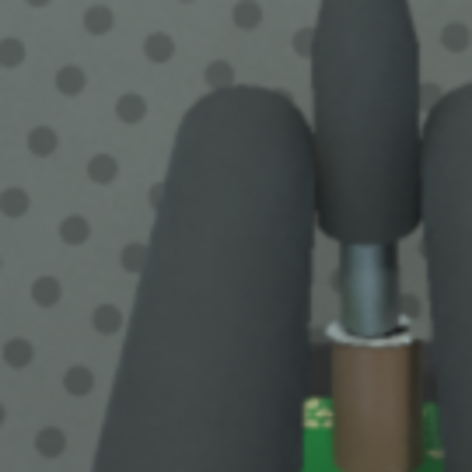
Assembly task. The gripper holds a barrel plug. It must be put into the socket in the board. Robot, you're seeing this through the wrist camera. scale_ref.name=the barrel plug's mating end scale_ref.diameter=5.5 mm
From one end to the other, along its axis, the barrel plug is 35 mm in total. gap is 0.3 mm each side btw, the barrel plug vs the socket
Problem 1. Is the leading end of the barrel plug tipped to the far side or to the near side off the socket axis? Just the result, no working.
Far side
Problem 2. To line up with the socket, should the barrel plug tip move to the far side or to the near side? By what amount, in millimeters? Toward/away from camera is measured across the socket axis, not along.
1.1 mm to the far side
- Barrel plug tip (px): [370, 325]
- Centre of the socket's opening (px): [377, 329]
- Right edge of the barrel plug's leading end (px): [391, 325]
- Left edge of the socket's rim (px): [345, 330]
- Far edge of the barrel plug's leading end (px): [370, 314]
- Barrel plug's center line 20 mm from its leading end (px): [366, 127]
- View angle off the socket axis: 74 degrees
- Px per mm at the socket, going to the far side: 3.2
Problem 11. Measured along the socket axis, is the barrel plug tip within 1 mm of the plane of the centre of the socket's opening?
Yes
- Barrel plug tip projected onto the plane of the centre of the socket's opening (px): [370, 333]
